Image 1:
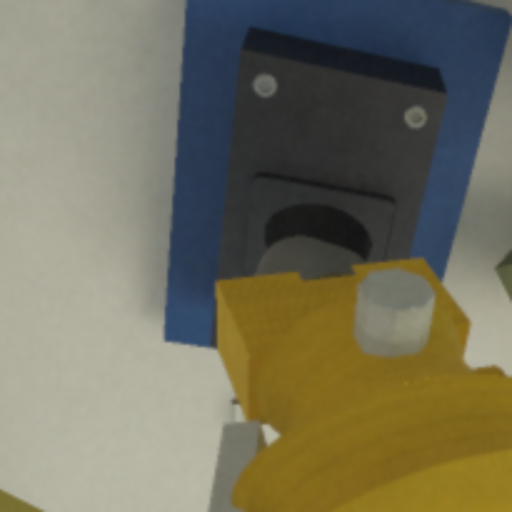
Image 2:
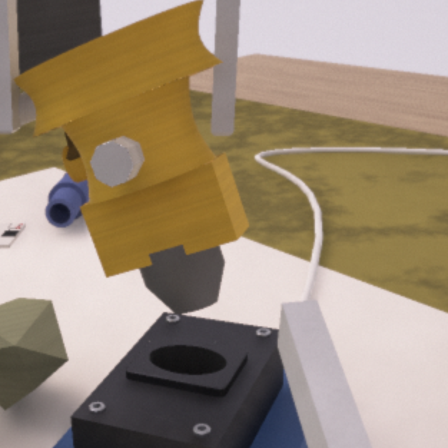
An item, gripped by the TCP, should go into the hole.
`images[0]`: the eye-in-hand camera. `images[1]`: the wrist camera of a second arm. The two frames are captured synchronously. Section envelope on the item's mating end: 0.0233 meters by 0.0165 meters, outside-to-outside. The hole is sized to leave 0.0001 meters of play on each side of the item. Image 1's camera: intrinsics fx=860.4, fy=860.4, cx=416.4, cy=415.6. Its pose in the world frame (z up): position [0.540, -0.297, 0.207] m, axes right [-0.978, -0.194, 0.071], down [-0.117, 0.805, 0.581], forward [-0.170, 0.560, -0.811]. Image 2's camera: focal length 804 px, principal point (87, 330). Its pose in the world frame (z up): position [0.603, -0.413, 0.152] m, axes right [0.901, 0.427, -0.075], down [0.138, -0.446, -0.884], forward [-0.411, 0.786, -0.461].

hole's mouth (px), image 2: (187, 359)
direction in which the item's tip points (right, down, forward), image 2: [0.35, 0.91, 0.22]
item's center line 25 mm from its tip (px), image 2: (166, 221)
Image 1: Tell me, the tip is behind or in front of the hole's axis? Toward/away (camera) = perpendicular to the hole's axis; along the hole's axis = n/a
in front
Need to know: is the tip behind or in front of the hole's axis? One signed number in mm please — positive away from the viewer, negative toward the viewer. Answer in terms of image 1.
-5.3
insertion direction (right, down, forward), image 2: [0.07, 0.88, 0.46]
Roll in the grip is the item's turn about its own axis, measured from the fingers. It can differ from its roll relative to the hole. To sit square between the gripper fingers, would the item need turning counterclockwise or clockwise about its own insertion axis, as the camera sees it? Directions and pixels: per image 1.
Counterclockwise
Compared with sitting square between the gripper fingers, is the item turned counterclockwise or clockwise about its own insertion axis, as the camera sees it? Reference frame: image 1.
Clockwise
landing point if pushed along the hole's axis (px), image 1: (299, 215)
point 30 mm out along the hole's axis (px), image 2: (185, 265)
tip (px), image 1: (295, 257)
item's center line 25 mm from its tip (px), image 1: (338, 332)
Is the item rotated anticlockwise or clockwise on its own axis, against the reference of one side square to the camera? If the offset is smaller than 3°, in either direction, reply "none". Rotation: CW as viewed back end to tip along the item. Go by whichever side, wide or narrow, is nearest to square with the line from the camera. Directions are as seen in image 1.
clockwise
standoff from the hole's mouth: 20.4 mm
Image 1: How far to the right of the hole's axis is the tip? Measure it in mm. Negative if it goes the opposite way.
-4.4
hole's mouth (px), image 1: (318, 241)
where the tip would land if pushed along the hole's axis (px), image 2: (196, 370)
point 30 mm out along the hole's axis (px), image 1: (314, 307)
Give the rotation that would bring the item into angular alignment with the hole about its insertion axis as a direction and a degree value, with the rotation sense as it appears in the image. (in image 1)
clockwise 7 deg
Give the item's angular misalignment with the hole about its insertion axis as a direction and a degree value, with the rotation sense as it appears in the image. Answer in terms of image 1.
anticlockwise 7 deg
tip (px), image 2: (196, 306)
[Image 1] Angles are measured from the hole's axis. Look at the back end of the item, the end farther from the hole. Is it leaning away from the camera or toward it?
Away
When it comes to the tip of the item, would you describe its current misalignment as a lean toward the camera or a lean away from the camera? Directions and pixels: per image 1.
Toward
